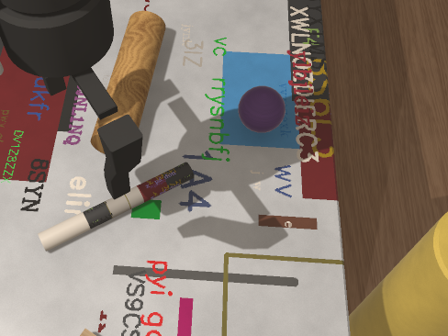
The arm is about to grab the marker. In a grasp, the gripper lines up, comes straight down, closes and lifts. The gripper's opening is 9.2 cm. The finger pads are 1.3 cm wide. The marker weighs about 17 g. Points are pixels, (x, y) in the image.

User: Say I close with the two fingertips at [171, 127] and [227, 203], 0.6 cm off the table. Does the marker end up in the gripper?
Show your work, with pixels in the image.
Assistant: Way in: clear.
Between the pads: nothing. They close 0.4 cm to the side of it.
Answer: No.
